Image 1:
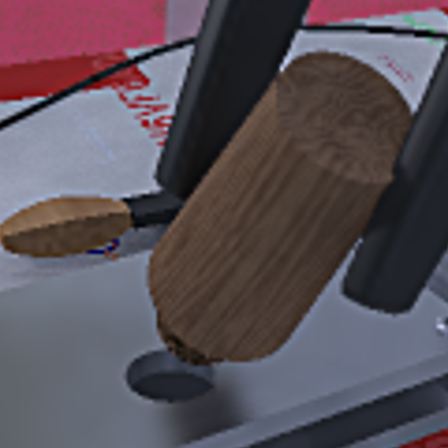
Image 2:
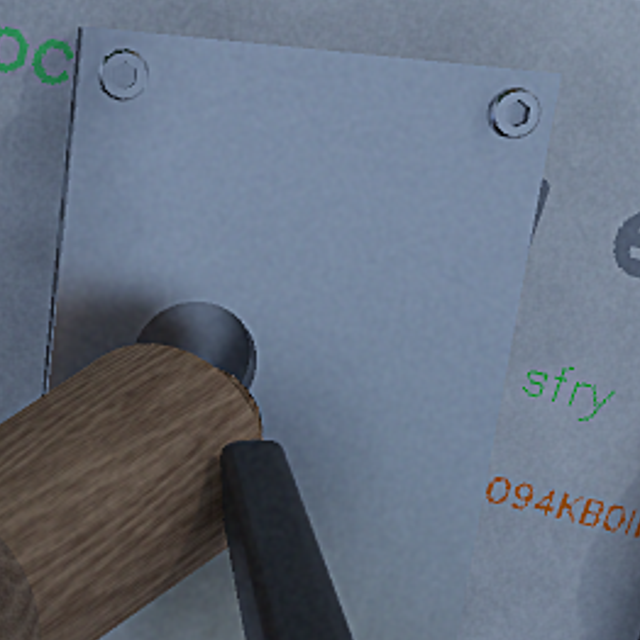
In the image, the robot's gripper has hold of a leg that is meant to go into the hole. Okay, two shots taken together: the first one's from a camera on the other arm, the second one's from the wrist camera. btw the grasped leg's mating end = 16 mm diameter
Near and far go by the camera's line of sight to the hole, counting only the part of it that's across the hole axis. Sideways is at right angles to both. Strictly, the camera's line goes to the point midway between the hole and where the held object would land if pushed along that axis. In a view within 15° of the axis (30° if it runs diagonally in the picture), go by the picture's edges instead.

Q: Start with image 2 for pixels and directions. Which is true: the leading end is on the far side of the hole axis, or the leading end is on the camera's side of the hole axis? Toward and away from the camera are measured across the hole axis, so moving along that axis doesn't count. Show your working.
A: Image 2: leading end at (208, 421), hole at (194, 363)
Image 1: leading end at (196, 330), hole at (171, 374)
Let g be the gap along the axis, d the offset away from image 2's camera, and s the offset to the right in image 2
s ≈ -2.1 mm
In image 2 it looks 7.5 mm out along the axis: 0.26 g + 0.96 d + 0.02 s = 7.5
In image 1 it looks 8.0 mm out along the axis: 0.81 g + 0.52 d + 0.27 s = 8.0
Solving: g = 6.7 mm, d = 6.0 mm
Final answer: far side
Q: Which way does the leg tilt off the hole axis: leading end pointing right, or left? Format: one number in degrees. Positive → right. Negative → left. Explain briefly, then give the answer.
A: Leading end at (208, 421)
30 mm back along its center line: (97, 497)
If it were straight, that would be at (247, 495)
The difference has a component of 132.9 px left
At about 9.01 px/mm, that's 132.9 / 9.01 = 14.8 mm
Its rear end leans asin(14.8 / 30) = 30° that way, so its leading end points right
Final answer: 30
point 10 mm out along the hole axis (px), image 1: (170, 328)
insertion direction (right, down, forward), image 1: [-0.01, 0.78, 0.63]
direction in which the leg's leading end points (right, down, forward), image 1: [-0.37, 0.40, 0.84]
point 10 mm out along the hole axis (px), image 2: (204, 380)
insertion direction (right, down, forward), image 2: [-0.03, -0.25, 0.97]
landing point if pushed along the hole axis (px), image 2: (200, 407)
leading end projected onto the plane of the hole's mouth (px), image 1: (196, 360)
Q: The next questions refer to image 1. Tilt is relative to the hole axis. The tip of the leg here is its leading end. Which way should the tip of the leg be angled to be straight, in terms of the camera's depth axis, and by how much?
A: Toward the camera, 26°
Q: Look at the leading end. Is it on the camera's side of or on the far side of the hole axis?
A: far side
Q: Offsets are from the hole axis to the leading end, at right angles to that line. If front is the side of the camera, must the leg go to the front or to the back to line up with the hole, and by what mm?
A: To the front, 4.4 mm.
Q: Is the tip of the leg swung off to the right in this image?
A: No.
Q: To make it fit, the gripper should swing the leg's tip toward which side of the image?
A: Right
